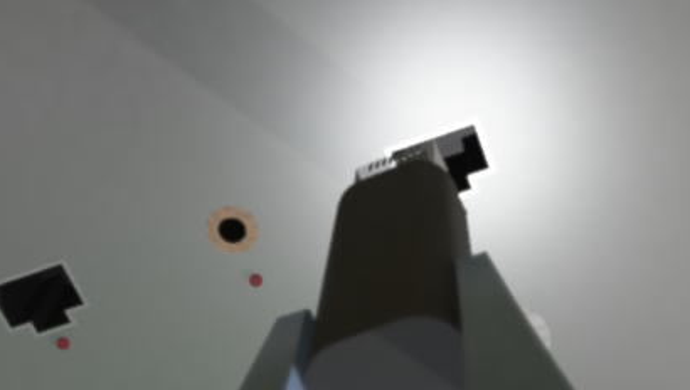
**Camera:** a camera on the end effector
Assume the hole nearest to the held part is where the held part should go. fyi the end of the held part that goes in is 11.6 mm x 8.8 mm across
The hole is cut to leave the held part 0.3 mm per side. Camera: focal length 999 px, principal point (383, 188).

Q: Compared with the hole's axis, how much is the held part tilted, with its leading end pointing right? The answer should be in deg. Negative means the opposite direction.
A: 1.4
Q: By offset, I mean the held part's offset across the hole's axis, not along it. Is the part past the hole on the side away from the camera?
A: Yes
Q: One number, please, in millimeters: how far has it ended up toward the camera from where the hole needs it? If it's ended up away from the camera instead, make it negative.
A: -1.4 mm
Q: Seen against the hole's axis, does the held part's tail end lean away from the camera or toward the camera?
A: Toward
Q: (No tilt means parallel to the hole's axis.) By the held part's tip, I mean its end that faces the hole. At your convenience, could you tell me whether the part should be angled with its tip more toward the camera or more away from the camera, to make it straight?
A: Toward
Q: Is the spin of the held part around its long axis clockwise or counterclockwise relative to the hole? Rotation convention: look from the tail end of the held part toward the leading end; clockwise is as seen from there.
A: Counterclockwise
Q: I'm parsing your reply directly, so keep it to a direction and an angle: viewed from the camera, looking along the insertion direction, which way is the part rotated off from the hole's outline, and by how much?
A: counterclockwise 3.0°
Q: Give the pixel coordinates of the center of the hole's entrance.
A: (440, 160)
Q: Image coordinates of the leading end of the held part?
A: (403, 173)
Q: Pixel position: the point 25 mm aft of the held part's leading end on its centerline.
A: (401, 247)
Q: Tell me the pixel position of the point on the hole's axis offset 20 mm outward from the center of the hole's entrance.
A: (449, 223)
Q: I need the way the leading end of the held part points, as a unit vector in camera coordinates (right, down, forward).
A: [0.03, -0.36, 0.93]
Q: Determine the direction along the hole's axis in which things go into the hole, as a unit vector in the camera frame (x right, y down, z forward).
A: [0.00, -0.41, 0.91]
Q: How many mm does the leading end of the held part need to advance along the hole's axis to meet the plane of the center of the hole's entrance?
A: 0.4 mm
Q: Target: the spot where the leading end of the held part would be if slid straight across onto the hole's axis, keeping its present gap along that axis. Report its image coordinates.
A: (440, 161)
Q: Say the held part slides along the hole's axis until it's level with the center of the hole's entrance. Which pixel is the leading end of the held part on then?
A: (403, 172)
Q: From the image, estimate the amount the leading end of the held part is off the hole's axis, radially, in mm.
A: 5.5
